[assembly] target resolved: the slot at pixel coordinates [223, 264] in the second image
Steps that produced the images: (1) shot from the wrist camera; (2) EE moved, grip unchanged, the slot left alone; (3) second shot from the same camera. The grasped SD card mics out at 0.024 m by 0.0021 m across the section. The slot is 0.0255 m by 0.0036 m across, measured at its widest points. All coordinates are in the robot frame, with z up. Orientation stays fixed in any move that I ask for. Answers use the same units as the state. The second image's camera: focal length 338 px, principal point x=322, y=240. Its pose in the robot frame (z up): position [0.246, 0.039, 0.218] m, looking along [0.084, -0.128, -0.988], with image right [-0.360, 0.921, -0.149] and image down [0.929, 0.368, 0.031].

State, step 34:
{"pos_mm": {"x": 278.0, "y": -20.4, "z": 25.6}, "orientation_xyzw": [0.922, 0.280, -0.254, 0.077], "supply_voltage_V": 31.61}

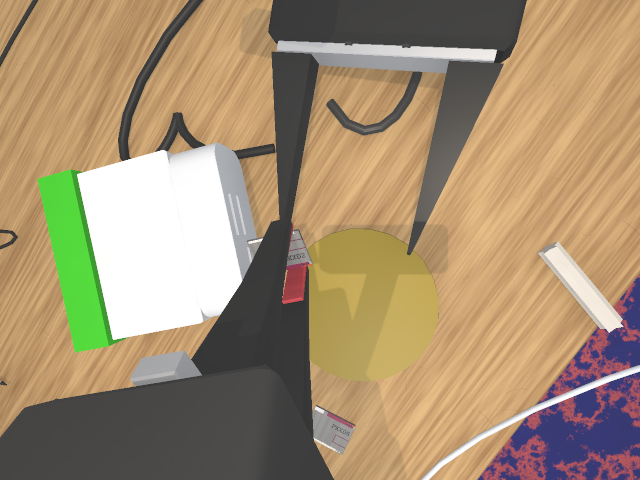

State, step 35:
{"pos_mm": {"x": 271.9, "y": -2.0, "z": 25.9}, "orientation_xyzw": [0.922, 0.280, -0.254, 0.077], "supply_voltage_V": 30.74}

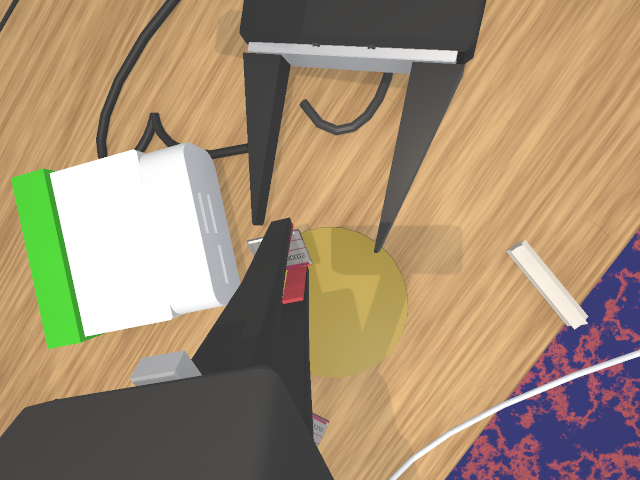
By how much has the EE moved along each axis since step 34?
{"x": -6.1, "y": 18.4, "z": 0.3}
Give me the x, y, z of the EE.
{"x": 271.9, "y": -2.0, "z": 25.9}
